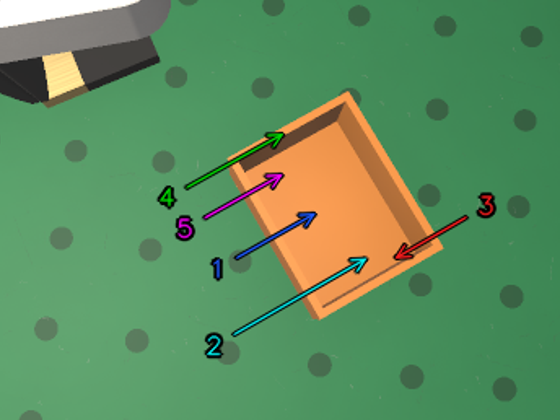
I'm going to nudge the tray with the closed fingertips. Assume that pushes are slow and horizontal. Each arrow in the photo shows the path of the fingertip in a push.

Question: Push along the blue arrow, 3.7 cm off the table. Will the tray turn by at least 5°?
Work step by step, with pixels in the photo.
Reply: The push goes from (236, 257) to (313, 214).
In the photo, it goes mostly right.
The center of mass is at (329, 210). Projected to the push's height, it's at (333, 204).
The push's line passes through the center of mass.
Pushing right, through the center of mass, slides it with almost no turn.
Answer: No.
